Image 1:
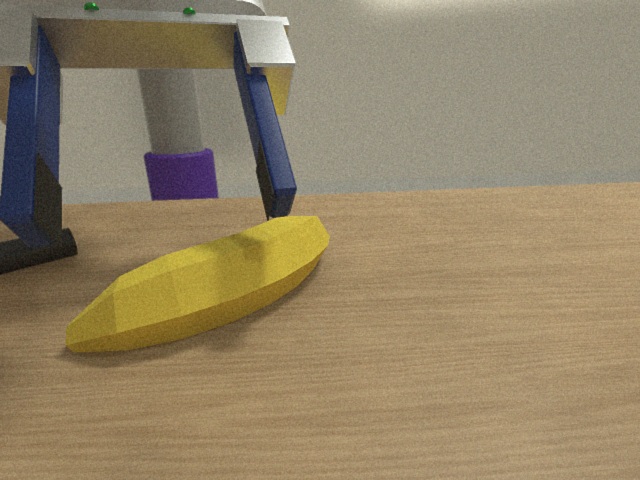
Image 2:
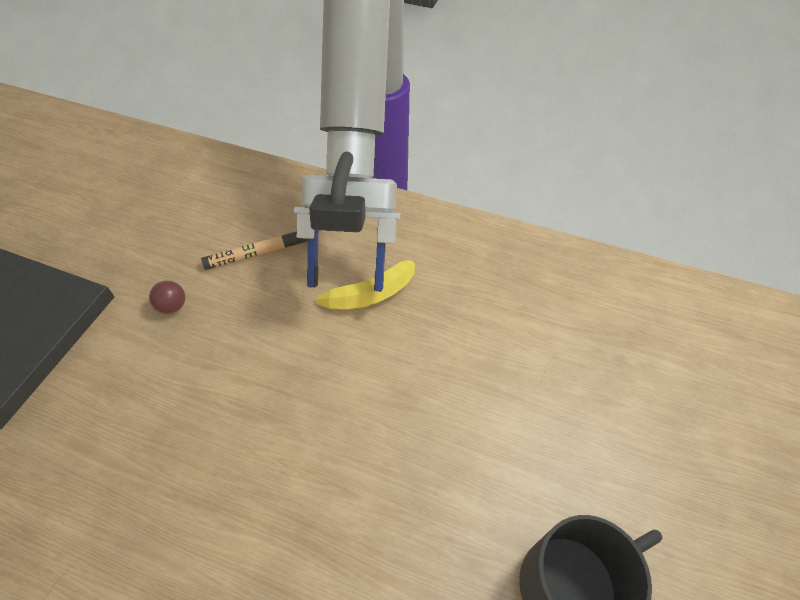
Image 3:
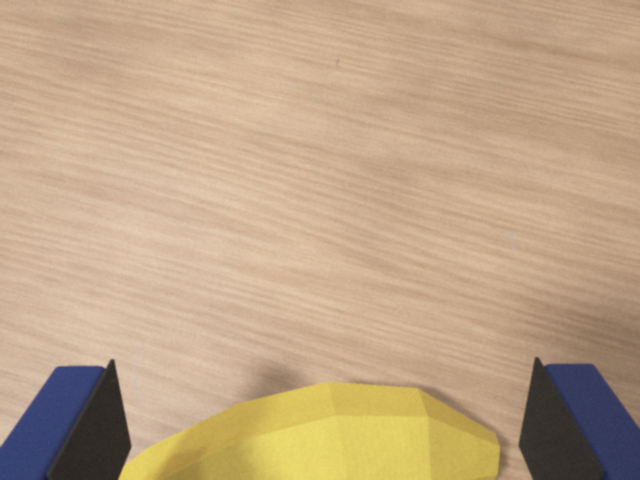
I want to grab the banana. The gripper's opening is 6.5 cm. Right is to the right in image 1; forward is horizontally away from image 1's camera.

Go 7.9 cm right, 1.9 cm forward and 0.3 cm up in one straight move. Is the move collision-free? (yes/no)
yes
